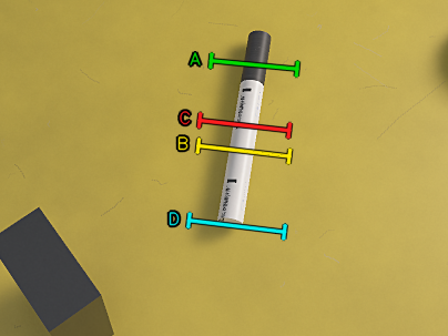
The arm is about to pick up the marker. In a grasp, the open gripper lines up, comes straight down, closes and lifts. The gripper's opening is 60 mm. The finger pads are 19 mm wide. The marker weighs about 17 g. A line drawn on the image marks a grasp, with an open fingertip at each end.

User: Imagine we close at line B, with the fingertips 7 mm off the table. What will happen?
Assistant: It's held firmly, and lifts cleanly.
